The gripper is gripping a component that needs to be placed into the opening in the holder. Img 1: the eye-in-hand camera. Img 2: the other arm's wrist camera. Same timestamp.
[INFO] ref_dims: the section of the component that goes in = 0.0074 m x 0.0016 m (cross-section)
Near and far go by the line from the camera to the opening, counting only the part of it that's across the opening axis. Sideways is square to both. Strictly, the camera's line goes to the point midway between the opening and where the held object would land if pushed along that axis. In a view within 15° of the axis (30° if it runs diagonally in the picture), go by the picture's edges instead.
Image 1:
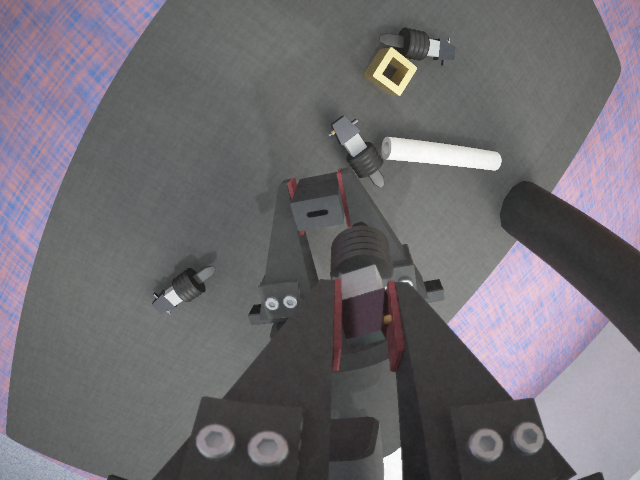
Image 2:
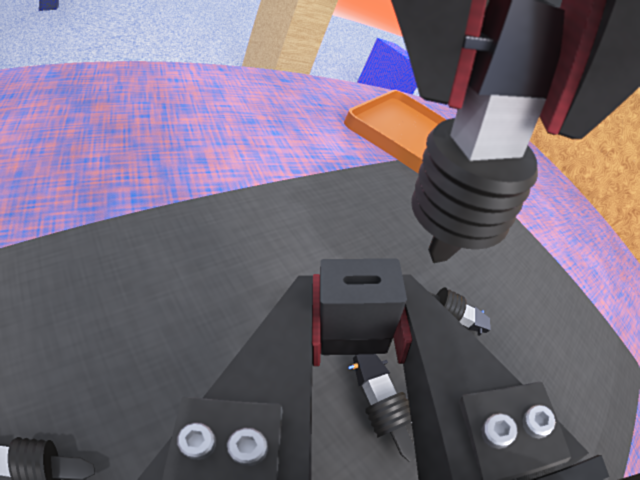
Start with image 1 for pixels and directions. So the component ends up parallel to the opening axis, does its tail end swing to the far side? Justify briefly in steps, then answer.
If it were straight, the component would be seen about 28° from end-on
It's seen about 33° from end-on
Its tail end leans 33 - 28 = 5° to the far side, so its tip points to the near side
Answer: no

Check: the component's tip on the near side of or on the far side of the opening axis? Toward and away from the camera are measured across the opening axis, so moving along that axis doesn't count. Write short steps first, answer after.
Image 1: tip at (358, 223), opening at (317, 213)
Image 2: tip at (439, 260), opening at (362, 279)
Let g be the gap along the axis, d the offset away from image 1's camera, and s the offset to the right in image 1
s ≈ 14.5 mm
In image 1 it looks 0.7 mm out along the axis: 0.46 g + 0.88 d - 0.11 s = 0.7
In image 2 it looks 5.8 mm out along the axis: 0.62 g - 0.78 d - 0.06 s = 5.8
Solving: g = 8.5 mm, d = -1.8 mm
Answer: near side

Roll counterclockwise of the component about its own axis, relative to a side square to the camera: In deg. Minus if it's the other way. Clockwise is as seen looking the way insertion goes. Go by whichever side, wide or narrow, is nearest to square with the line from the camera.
17

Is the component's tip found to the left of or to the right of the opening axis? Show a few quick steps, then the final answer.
Tip at (358, 223), opening at (317, 213)
Gap along the axis ≈ 8.5 mm
Pushed straight in, it lands at (357, 212)
Its miss has a component of 40.2 px right
Scale that way ≈ 2.78 px/mm
Offset = 40.2 / 2.78 = 14.5 mm
Answer: right

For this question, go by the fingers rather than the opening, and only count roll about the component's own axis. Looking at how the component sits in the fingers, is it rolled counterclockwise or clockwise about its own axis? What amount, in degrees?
counterclockwise, 26°

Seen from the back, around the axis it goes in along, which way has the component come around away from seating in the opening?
Counterclockwise

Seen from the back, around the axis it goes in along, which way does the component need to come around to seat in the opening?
Clockwise
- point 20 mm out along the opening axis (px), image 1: (311, 242)
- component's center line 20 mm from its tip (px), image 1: (360, 260)
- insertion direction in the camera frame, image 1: [0.08, -0.48, 0.87]
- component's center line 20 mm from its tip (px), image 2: (473, 183)
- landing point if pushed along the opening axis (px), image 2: (429, 286)

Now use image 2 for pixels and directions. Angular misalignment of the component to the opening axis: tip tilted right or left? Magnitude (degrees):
left, 2°

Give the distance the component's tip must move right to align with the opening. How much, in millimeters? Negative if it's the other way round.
-14.3

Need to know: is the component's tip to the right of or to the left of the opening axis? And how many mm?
right, 14.3 mm
